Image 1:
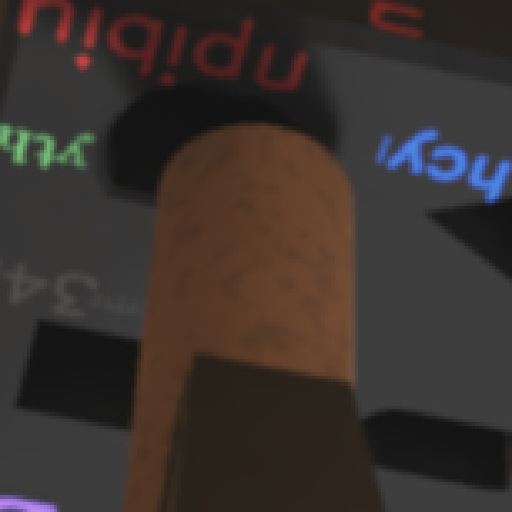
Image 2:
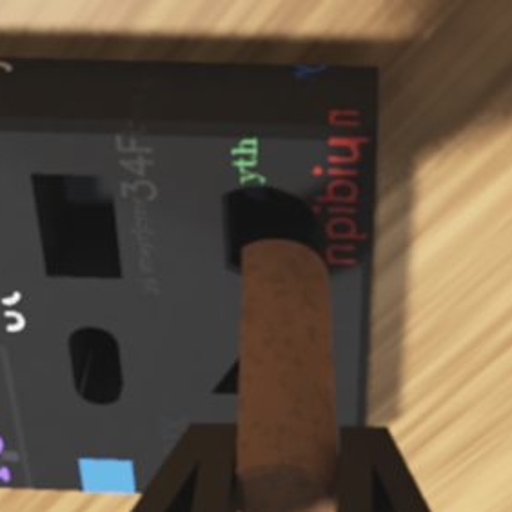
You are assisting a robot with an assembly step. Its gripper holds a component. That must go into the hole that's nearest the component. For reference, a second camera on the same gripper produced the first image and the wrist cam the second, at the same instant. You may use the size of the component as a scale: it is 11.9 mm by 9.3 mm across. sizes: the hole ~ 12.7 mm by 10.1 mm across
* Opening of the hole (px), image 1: (203, 165)
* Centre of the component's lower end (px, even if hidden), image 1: (255, 195)
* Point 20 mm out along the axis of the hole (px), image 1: (181, 400)
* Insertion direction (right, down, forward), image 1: [0.05, -0.60, 0.80]
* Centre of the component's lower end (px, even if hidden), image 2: (275, 276)
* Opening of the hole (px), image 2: (261, 233)
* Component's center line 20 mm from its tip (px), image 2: (275, 409)
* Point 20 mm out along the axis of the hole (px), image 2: (247, 360)
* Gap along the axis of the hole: 3.8 mm
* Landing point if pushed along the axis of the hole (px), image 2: (277, 255)
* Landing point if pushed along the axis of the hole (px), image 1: (258, 155)
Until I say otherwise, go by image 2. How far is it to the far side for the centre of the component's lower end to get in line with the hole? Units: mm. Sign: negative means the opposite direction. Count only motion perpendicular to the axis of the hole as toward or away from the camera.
-2.9
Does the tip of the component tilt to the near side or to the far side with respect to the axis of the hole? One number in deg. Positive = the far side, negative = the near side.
1
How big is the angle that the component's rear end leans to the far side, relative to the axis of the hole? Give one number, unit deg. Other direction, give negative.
-1
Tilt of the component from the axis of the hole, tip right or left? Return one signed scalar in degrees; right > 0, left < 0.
-4
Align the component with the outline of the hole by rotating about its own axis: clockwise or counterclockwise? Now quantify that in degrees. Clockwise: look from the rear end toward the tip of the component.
1° clockwise
